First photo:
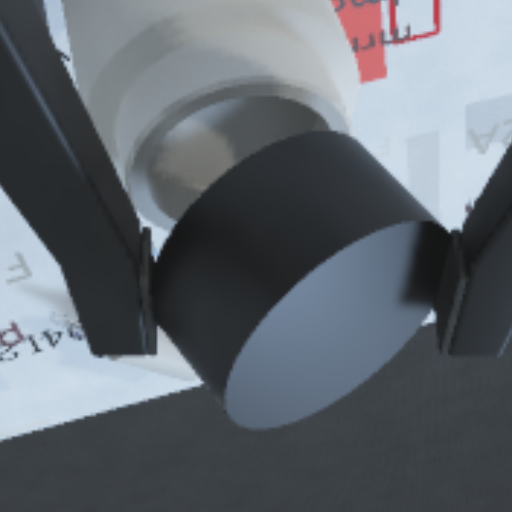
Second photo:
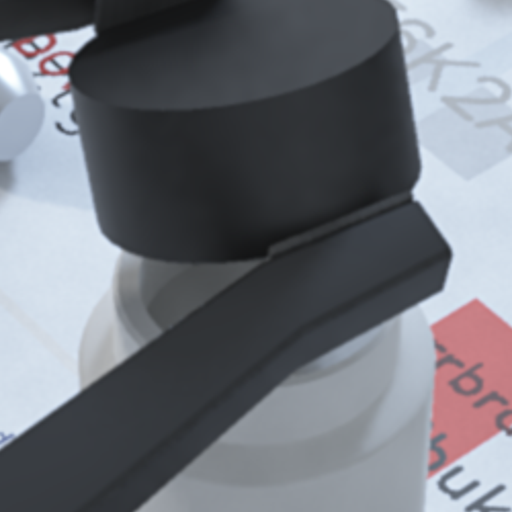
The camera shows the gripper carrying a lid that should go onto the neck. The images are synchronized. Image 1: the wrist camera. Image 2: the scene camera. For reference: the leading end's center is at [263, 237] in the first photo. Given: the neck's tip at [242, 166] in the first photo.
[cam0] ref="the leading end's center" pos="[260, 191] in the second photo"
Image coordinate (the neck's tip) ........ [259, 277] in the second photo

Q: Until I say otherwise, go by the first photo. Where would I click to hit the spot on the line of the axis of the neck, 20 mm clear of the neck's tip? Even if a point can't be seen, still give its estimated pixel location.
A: [270, 262]

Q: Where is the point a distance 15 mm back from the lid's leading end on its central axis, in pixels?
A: [322, 304]

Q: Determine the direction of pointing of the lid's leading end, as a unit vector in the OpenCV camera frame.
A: [-0.56, -0.72, 0.41]

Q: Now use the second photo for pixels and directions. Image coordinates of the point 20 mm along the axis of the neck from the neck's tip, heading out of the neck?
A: [260, 163]

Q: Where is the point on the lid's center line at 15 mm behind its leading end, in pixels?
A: [240, 82]

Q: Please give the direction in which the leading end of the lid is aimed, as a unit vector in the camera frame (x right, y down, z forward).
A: [0.13, 0.93, 0.33]

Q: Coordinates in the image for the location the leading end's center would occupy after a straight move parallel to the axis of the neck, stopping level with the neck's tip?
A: [259, 277]

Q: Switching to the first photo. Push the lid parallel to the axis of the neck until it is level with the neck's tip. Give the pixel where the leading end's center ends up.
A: [242, 166]

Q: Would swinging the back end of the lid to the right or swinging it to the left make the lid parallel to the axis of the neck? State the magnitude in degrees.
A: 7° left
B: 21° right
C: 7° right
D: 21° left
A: D

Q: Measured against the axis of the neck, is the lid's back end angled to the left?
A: no

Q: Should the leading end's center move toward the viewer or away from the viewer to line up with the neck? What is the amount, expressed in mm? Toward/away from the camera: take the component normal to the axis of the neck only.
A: 0.0 mm

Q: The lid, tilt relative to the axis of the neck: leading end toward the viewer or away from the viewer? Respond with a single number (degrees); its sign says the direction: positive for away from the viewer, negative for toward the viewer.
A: -5

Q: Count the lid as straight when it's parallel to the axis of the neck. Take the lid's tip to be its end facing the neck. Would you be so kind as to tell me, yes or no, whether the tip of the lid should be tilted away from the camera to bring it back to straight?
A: Yes

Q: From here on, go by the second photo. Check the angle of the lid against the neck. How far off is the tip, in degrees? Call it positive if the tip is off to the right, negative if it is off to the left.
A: +10°

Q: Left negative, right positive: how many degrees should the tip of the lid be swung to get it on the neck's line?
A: -10°
